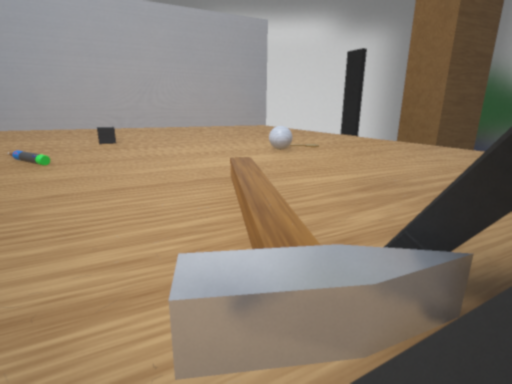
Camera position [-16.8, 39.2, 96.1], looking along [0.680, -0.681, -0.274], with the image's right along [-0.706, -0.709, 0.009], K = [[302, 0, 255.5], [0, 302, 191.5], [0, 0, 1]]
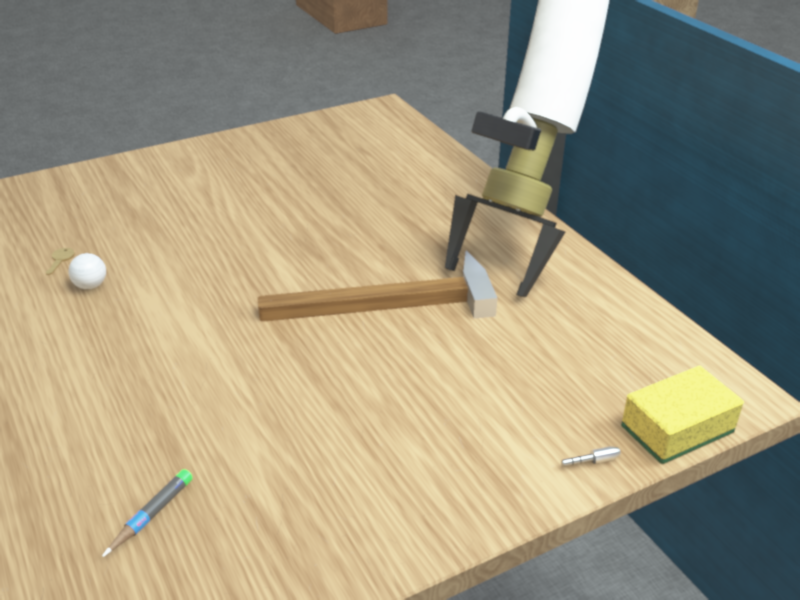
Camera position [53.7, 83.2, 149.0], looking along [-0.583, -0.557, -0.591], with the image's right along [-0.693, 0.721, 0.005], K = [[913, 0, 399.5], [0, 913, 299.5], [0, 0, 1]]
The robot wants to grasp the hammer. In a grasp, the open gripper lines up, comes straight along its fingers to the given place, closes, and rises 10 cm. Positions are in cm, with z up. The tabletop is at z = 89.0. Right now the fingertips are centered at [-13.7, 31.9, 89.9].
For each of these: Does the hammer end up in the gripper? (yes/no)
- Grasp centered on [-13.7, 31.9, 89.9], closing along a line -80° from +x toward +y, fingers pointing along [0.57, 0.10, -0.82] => yes
